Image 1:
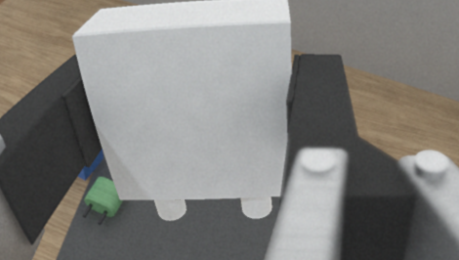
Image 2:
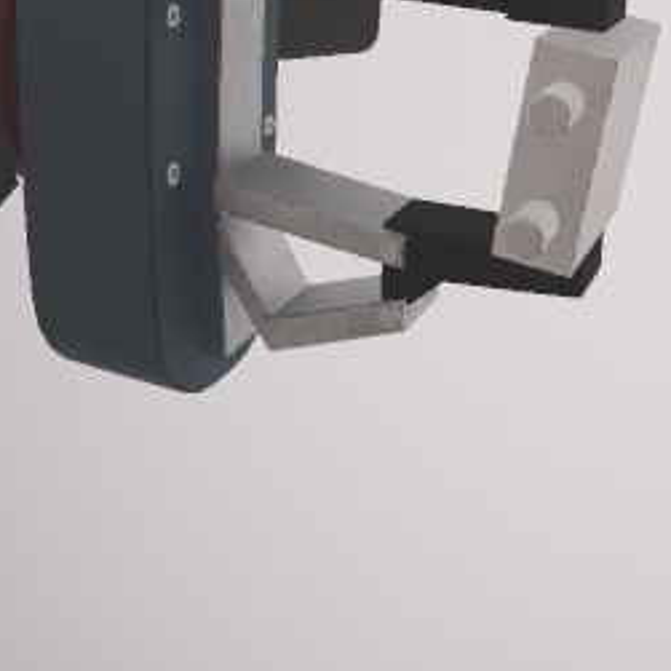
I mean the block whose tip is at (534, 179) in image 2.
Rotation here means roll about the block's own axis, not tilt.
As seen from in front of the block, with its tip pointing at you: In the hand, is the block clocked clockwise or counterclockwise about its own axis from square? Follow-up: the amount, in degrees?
Clockwise, 7°
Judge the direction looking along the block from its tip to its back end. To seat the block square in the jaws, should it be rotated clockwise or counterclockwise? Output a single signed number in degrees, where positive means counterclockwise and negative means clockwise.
7
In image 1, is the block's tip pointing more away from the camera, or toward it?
Away
